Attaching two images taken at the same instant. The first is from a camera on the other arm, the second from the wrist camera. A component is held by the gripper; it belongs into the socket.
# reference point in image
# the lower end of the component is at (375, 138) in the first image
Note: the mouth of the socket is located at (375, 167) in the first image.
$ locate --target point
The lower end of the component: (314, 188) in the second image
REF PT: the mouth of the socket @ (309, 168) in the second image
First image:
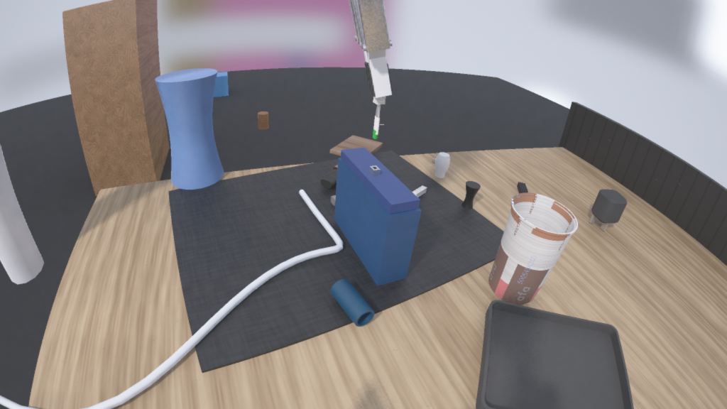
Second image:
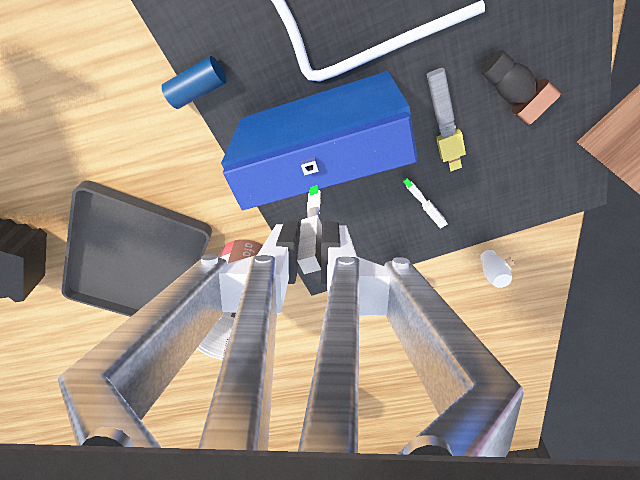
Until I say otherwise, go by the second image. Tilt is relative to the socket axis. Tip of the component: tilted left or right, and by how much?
Right by 2°

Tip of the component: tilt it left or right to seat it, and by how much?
Left by 2°

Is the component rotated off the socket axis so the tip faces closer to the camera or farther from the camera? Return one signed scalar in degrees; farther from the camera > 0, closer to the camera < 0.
1

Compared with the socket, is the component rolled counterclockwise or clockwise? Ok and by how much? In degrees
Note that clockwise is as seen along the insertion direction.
Unclear from this view: probably between 3° clockwise and 29° counterclockwise. A closer look or another angle would help.

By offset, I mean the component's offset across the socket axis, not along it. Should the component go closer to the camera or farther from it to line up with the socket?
Farther
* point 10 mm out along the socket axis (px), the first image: (376, 157)
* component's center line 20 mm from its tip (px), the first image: (377, 115)
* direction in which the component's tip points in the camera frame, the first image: [-0.08, 0.82, 0.56]
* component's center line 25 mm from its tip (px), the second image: (312, 217)
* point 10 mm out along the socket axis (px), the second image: (309, 177)
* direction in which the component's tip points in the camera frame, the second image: [0.03, -0.60, 0.80]
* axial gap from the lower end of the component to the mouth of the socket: 25.8 mm
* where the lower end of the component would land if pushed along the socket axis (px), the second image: (315, 164)
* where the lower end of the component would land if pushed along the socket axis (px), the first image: (371, 166)
